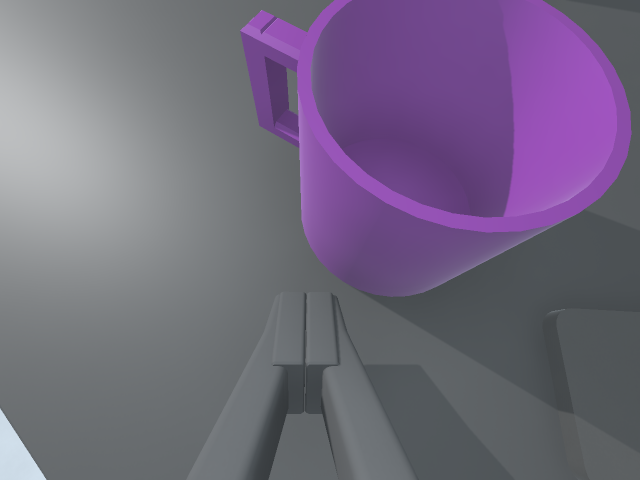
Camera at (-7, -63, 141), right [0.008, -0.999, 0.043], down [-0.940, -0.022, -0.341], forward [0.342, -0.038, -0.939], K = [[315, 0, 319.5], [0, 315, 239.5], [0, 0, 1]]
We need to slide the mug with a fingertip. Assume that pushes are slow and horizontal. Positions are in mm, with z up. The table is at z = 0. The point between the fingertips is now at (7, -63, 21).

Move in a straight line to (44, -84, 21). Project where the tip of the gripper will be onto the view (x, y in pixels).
(360, 225)

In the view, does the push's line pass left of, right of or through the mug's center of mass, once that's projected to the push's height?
Through it

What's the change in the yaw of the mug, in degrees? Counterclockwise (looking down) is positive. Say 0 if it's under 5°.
0

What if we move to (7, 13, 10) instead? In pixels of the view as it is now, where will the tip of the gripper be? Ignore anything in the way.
(113, 316)

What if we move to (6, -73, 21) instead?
(332, 318)

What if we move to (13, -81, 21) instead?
(353, 300)
